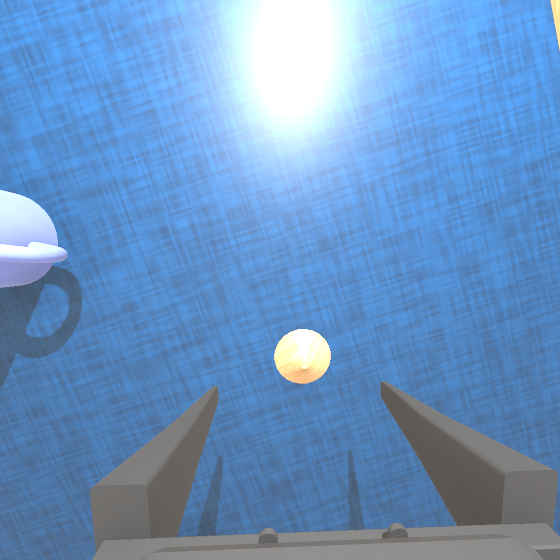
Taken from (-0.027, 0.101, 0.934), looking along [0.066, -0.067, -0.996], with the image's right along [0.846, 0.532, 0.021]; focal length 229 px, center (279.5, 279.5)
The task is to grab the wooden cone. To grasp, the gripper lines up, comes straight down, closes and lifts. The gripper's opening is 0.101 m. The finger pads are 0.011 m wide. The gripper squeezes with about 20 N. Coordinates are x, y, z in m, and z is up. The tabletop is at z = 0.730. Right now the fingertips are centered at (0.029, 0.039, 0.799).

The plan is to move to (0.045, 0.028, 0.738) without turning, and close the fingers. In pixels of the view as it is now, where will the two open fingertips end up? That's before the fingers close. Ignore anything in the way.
(244, 372) and (357, 369)

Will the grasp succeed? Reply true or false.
false
